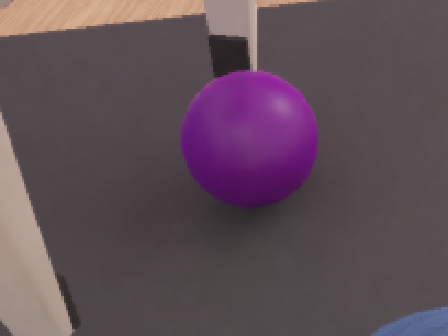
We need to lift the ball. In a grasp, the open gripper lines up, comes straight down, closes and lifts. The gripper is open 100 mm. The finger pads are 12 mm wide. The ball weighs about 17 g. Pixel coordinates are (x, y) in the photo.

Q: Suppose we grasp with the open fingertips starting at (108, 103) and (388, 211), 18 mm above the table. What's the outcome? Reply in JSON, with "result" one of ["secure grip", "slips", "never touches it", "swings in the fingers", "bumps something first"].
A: {"result": "secure grip"}
